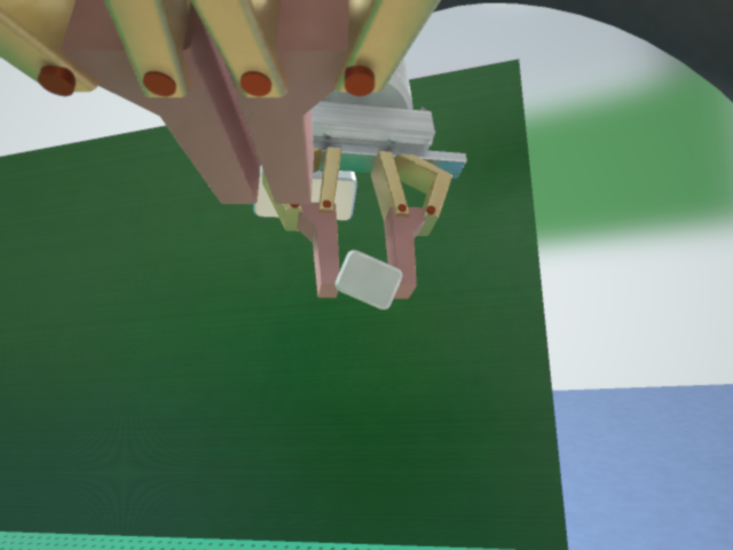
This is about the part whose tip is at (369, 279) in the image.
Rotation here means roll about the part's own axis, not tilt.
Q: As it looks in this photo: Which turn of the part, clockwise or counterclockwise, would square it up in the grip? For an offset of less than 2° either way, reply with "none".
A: counterclockwise

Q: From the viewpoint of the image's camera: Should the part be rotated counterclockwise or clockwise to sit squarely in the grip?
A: counterclockwise

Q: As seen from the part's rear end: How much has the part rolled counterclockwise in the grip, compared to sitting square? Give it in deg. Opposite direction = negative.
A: 22
